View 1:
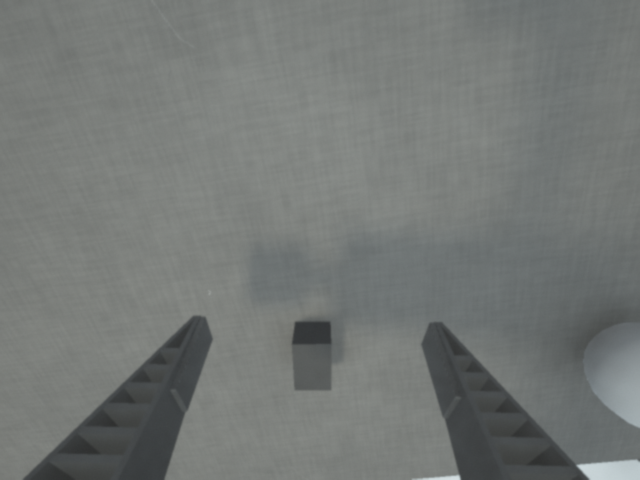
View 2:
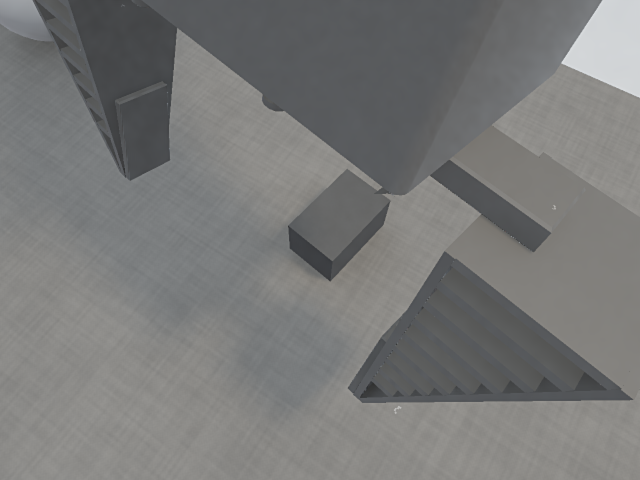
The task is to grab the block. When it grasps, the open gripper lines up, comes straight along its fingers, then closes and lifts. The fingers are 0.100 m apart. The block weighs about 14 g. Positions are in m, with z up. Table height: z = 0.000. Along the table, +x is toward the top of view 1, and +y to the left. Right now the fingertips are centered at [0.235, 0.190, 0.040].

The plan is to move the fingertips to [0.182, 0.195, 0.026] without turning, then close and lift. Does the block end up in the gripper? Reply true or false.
false
